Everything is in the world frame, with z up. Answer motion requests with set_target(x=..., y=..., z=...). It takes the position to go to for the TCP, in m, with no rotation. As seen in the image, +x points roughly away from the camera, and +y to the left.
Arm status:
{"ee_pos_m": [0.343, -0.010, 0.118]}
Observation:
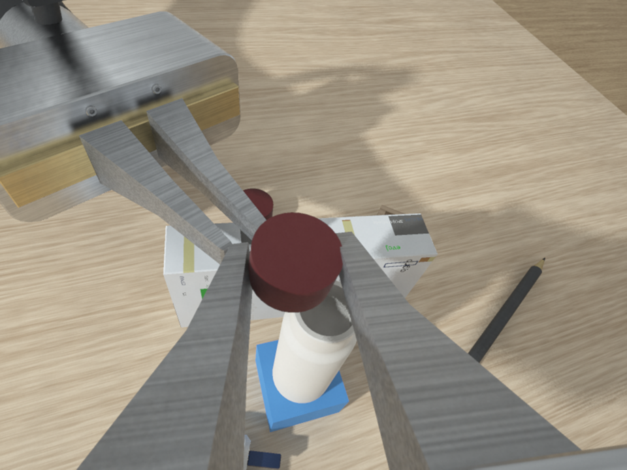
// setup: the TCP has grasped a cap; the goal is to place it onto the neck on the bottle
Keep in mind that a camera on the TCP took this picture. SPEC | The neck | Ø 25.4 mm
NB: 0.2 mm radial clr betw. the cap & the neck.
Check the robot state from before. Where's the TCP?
[0.343, -0.010, 0.118]
